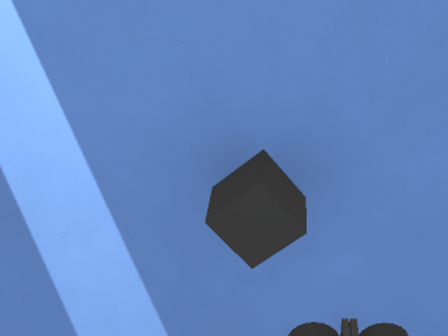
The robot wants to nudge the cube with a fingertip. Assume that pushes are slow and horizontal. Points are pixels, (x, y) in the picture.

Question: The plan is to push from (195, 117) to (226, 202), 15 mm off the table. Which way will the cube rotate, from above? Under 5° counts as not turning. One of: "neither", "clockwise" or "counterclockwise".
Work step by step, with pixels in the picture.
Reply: In the picture, it goes mostly down.
The center of mass is at (257, 209).
The push's line passes left of the center of mass.
Pushing down, left of the center of mass, turns it counterclockwise.
Answer: counterclockwise
